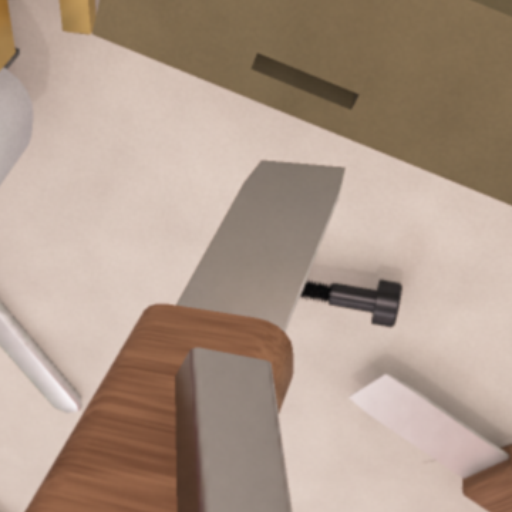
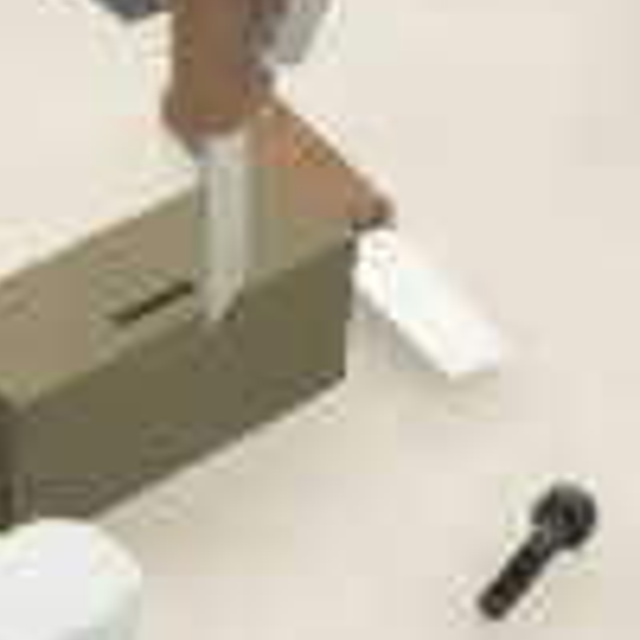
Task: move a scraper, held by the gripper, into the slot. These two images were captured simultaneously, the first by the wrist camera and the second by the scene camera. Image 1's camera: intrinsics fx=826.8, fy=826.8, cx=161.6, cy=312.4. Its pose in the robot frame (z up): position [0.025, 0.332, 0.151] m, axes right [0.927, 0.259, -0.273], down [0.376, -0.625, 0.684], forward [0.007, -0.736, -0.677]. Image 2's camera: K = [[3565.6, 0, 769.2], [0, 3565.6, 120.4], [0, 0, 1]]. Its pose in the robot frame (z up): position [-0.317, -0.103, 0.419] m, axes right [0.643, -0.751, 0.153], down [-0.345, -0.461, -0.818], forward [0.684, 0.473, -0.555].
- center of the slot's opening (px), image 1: [304, 81]
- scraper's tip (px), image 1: [302, 164]
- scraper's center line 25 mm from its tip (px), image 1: [261, 250]
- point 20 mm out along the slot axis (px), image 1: [283, 147]
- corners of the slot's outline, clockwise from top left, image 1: [257, 52], [359, 94], [351, 110], [250, 69]
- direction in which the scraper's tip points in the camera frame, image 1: [0.37, -0.64, 0.67]
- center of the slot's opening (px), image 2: [154, 303]
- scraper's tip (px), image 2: [225, 304]
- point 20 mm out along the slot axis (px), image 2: [161, 212]
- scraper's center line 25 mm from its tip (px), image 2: [224, 195]
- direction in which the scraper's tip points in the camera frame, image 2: [-0.09, 0.78, 0.62]
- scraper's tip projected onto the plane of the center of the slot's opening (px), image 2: [223, 325]
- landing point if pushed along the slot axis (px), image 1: [306, 150]

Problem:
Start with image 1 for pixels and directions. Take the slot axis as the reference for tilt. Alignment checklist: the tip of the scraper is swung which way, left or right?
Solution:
right

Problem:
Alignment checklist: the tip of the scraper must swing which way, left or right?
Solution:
left

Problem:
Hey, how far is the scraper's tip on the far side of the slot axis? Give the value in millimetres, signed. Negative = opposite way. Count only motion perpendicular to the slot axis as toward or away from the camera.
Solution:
12.7

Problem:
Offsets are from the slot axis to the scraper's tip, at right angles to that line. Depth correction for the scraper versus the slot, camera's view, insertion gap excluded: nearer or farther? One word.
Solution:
nearer

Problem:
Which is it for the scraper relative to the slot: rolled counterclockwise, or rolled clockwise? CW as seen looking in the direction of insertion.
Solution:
counterclockwise

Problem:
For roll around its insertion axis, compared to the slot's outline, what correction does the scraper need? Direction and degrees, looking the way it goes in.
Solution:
Clockwise 24°

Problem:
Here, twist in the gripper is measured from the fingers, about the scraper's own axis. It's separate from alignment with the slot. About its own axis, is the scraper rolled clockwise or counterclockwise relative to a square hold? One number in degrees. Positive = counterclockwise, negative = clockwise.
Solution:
27

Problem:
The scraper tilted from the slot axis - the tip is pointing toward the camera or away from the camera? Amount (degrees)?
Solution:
1° away

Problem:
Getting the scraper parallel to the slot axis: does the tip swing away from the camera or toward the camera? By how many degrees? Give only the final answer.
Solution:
1° toward
